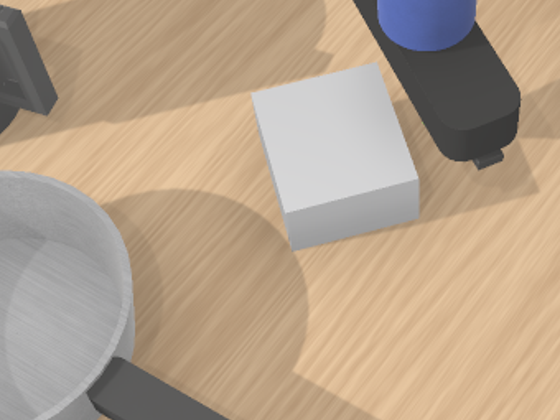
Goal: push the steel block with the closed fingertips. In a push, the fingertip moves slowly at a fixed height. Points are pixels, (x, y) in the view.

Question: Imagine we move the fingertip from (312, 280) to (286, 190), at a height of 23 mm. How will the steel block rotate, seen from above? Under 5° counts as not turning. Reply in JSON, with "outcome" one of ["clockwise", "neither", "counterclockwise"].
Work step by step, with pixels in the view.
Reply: In the view, it goes mostly up.
The center of mass is at (335, 155). Projected to the push's height, it's at (334, 150).
The push's line passes left of the center of mass.
Pushing up, left of the center of mass, turns it clockwise.
Answer: {"outcome": "clockwise"}
